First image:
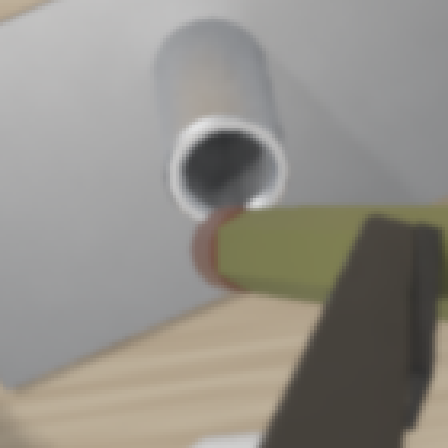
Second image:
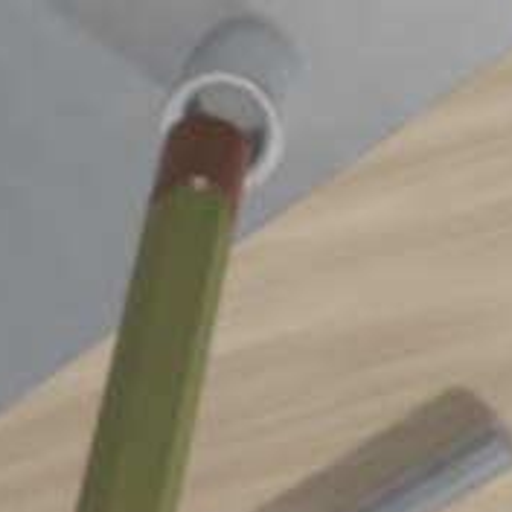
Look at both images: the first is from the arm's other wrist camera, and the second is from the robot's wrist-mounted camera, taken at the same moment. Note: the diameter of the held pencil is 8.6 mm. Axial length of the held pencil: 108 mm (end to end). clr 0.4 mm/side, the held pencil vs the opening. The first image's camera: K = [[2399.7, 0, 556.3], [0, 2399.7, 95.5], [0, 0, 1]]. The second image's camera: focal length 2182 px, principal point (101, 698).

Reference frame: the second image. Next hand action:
Tilt the held pencil's rear end 2° to the right and 27° toward the top of the picture, pivoting on its leading end. Move the held pencil 2.3 mm toward the bottom of the picture. Then slide it straight in.
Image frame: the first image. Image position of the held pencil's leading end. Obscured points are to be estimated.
(230, 248)
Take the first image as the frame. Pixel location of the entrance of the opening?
(227, 173)
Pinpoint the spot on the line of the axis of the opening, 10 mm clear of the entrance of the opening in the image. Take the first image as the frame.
(235, 215)
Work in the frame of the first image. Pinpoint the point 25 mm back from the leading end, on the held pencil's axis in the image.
(289, 252)
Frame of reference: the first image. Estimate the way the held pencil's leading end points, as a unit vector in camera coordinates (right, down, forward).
[-0.34, 0.05, 0.94]
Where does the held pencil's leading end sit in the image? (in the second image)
(207, 142)
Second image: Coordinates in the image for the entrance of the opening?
(219, 134)
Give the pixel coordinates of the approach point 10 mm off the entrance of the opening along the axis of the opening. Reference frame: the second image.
(209, 157)
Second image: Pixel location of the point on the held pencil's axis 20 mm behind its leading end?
(176, 286)
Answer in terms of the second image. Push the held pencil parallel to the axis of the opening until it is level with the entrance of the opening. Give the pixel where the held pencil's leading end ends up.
(221, 111)
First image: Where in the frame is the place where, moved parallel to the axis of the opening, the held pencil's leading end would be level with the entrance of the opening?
(221, 192)
